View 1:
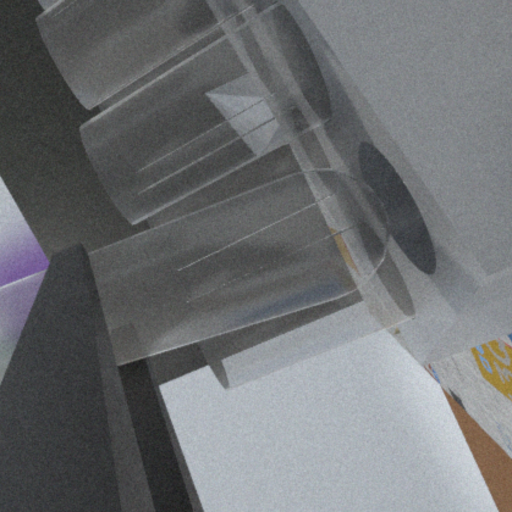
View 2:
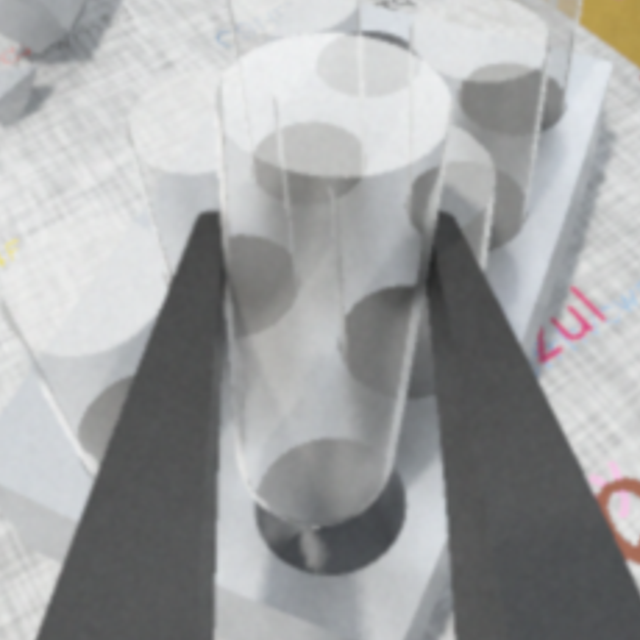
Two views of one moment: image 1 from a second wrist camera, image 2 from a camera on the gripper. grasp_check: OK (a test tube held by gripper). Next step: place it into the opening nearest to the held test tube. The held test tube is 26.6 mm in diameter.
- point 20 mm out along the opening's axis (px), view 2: (325, 454)
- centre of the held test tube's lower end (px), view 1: (383, 212)
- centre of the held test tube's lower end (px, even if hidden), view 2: (313, 486)
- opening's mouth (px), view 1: (394, 208)
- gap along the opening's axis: 1.0 mm
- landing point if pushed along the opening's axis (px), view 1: (388, 209)
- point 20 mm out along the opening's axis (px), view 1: (288, 257)
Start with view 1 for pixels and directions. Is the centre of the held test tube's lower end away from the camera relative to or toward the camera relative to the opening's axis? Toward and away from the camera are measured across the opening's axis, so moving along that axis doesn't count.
away
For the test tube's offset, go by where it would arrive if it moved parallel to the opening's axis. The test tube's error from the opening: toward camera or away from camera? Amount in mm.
Away from camera, 4.4 mm.
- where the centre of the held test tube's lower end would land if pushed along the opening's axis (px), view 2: (313, 488)
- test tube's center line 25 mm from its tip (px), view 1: (253, 257)
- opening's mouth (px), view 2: (330, 504)
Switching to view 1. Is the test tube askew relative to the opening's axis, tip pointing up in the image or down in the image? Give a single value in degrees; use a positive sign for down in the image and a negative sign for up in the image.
7
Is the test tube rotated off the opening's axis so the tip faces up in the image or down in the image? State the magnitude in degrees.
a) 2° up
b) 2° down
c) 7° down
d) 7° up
c
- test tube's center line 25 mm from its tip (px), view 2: (317, 408)
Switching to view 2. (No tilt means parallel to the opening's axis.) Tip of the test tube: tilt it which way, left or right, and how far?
5° to the right
